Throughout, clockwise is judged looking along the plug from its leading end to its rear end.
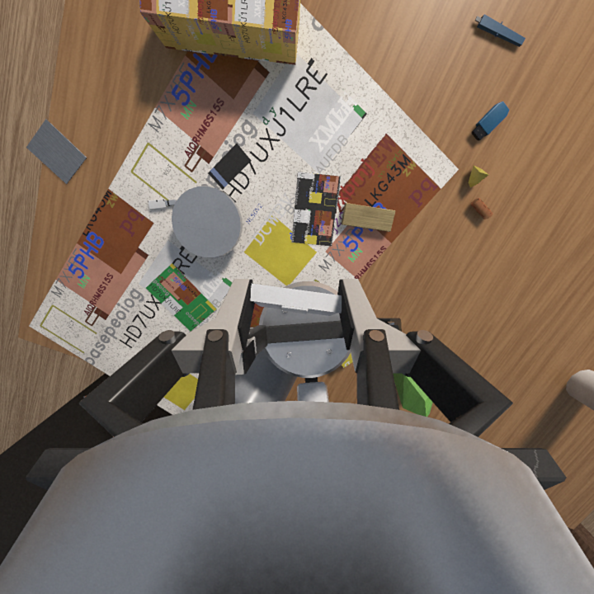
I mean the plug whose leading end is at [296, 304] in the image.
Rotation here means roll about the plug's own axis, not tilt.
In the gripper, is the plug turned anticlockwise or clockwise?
anticlockwise

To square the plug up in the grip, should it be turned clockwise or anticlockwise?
clockwise

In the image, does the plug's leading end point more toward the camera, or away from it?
away
